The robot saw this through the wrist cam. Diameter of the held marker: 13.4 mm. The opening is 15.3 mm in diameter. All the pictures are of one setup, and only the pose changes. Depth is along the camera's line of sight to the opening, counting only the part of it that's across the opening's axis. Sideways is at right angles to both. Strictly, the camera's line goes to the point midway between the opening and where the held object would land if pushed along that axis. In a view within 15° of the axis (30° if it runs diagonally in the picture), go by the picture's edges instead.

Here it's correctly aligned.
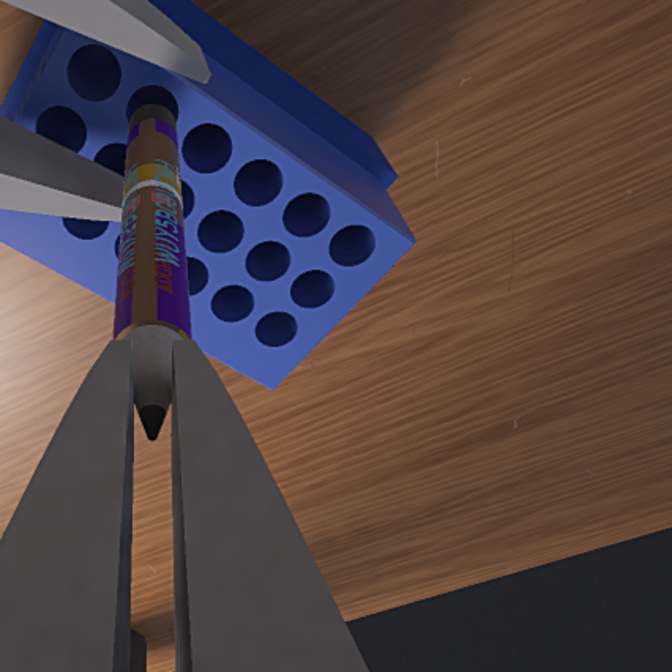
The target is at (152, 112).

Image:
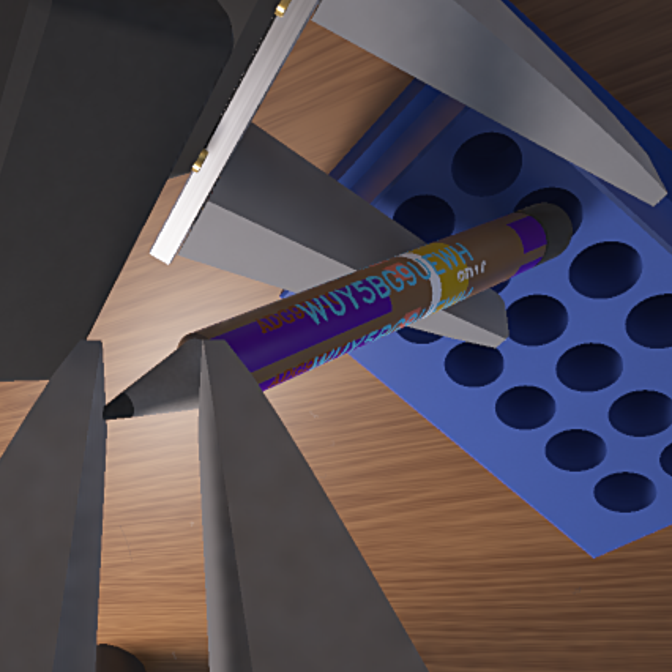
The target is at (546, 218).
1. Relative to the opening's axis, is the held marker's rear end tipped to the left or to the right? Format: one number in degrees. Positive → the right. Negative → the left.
-27.3
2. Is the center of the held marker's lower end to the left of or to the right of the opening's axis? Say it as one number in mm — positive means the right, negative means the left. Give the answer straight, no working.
-0.5
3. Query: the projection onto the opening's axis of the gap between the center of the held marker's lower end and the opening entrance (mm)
3.7 mm

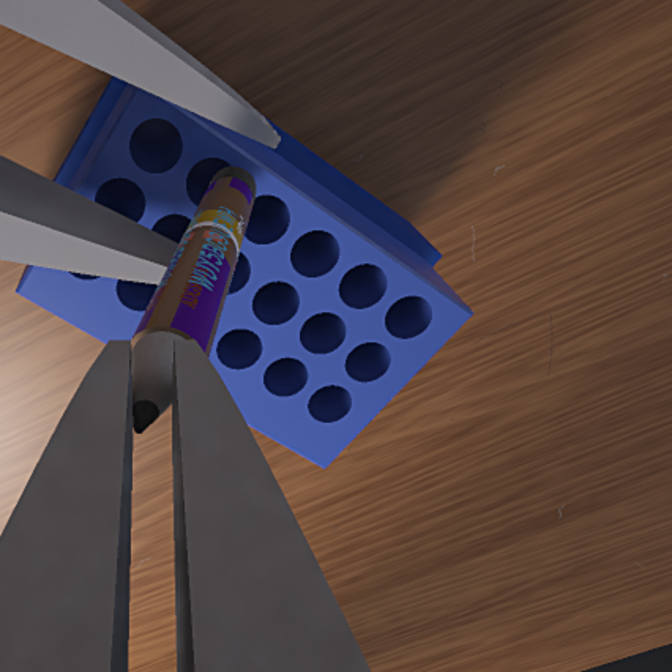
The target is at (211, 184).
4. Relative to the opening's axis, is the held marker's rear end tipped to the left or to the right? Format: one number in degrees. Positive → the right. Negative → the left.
-10.8
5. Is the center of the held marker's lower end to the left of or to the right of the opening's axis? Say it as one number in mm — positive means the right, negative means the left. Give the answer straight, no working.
5.4
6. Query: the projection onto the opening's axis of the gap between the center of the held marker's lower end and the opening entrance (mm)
5.0 mm

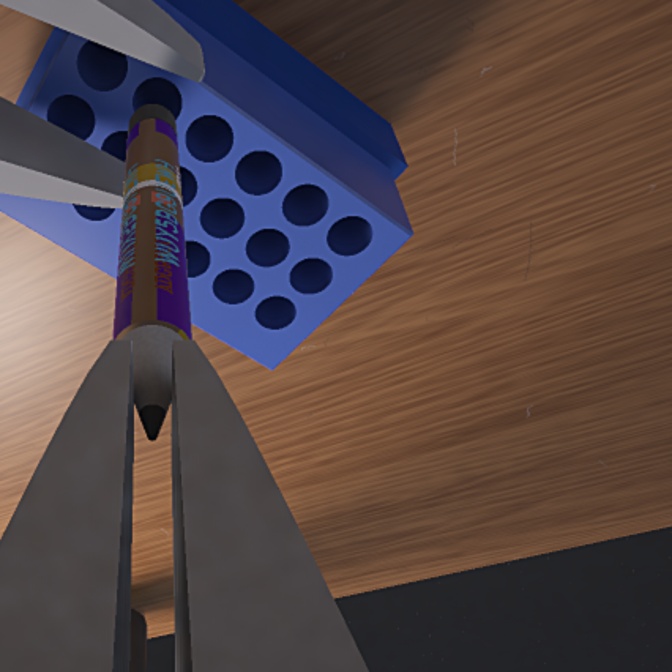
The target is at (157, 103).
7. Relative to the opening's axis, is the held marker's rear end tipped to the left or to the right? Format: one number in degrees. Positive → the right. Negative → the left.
3.8
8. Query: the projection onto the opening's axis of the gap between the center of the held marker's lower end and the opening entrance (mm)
25.2 mm

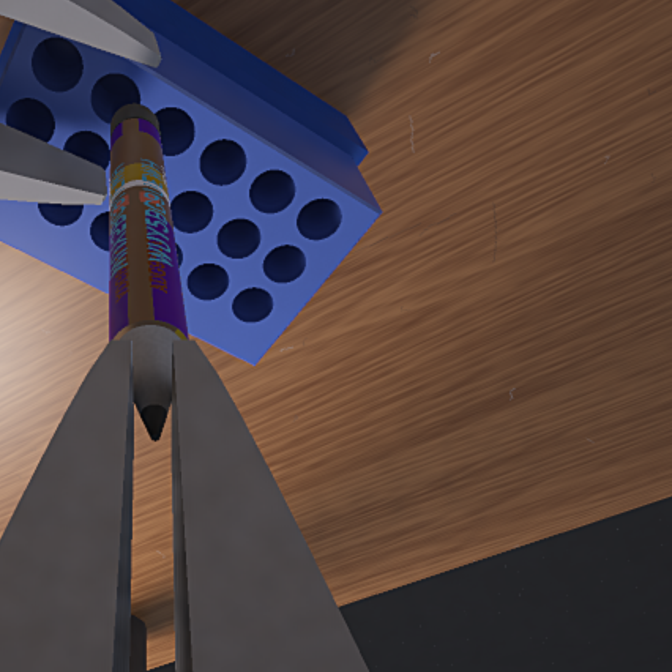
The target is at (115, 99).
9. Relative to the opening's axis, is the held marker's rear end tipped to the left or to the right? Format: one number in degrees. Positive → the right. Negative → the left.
2.4
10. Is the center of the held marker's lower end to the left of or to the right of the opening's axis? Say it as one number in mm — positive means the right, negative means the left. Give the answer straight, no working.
6.1
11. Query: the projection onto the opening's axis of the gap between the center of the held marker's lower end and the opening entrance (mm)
25.6 mm

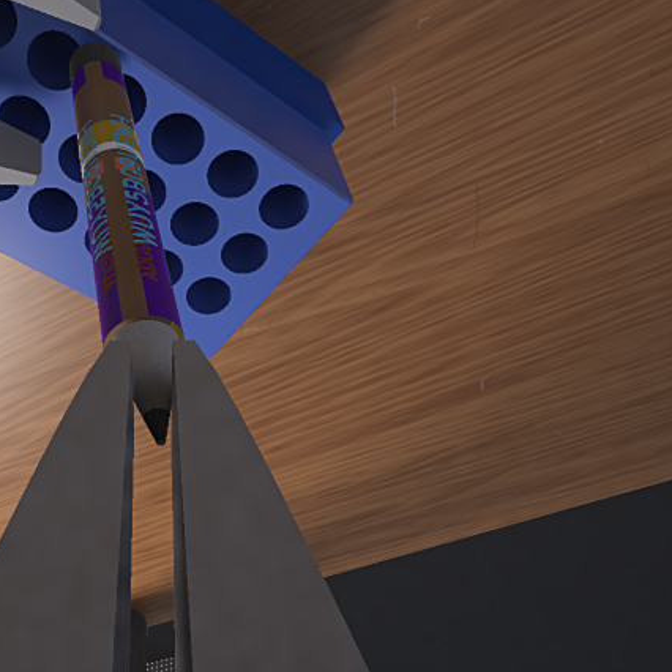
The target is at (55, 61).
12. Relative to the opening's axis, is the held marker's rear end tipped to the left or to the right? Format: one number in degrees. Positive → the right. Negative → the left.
8.1
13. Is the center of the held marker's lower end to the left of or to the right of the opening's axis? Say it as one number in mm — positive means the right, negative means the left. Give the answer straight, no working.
10.2
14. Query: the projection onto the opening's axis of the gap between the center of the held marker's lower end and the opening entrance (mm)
3.7 mm

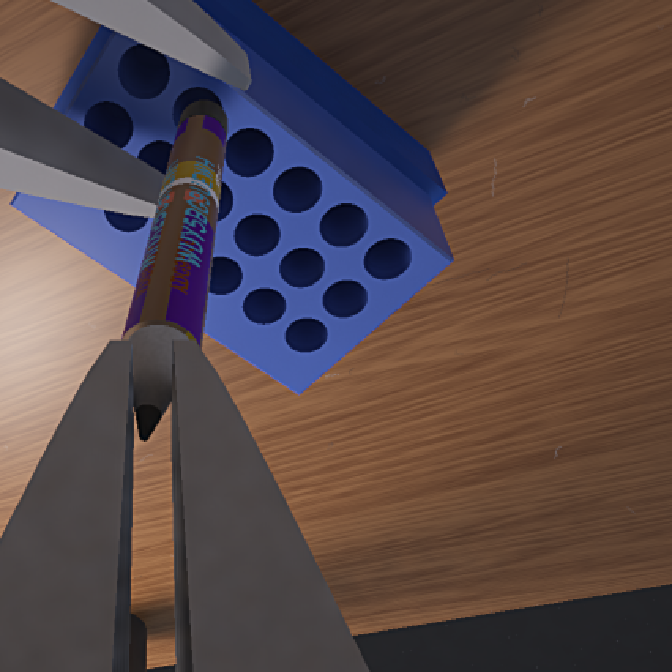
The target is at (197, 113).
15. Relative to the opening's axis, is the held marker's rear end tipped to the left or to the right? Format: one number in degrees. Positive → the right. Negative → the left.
0.0
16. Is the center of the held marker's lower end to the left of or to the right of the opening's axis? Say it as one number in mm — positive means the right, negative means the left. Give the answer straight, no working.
2.3
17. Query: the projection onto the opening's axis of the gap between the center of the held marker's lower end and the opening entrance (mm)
18.6 mm
